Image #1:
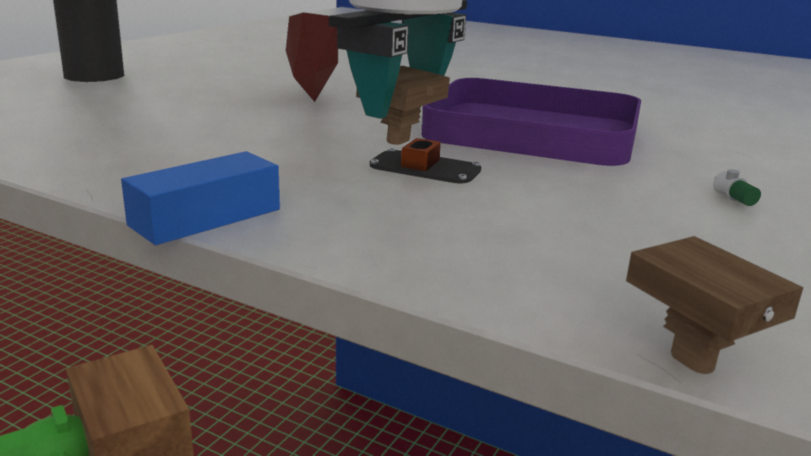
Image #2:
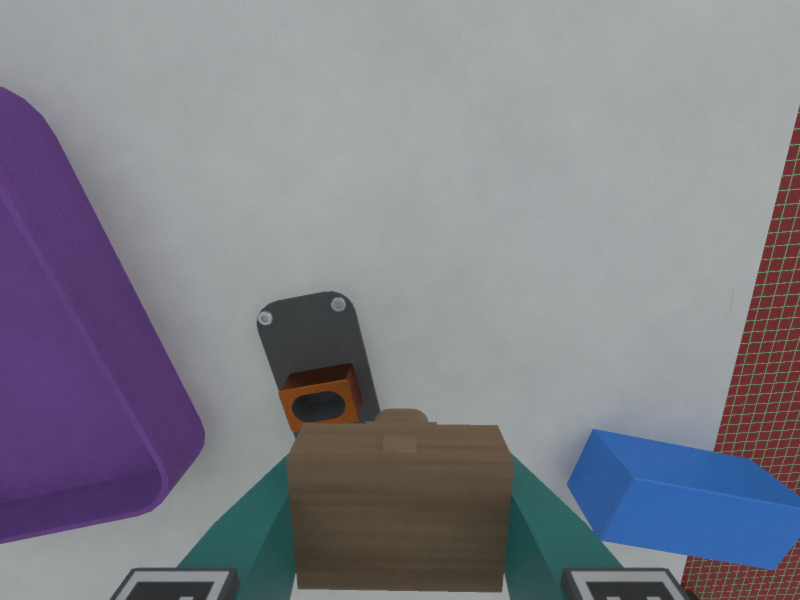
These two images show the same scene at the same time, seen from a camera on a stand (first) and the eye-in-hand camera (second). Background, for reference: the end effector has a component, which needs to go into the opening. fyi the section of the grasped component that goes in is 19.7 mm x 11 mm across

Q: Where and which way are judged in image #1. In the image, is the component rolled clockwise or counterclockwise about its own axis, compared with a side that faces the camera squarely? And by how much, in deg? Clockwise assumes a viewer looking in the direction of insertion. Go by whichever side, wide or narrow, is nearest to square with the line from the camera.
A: 32 degrees clockwise
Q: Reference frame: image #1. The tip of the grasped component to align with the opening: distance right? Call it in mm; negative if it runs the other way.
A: 16.3
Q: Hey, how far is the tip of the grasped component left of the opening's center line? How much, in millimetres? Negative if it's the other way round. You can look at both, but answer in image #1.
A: 16.3
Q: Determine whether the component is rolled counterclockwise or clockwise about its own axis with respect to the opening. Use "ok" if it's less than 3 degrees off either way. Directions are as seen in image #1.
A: clockwise
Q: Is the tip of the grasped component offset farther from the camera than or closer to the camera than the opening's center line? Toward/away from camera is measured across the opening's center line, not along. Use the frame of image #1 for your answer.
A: closer
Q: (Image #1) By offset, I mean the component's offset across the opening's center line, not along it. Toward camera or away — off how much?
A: 28.8 mm toward the camera.
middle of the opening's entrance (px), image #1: (421, 144)
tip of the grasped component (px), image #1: (398, 140)
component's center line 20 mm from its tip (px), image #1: (401, 112)
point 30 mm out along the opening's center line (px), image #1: (423, 103)
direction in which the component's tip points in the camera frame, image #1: [-0.10, 0.90, 0.42]
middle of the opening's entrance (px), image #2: (318, 407)
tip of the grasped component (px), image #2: (401, 421)
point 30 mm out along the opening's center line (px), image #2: (296, 465)
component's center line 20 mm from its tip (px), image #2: (400, 459)
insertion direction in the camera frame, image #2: [0.00, -0.30, 0.95]
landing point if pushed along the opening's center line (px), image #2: (401, 403)
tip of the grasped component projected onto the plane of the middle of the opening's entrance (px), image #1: (397, 156)
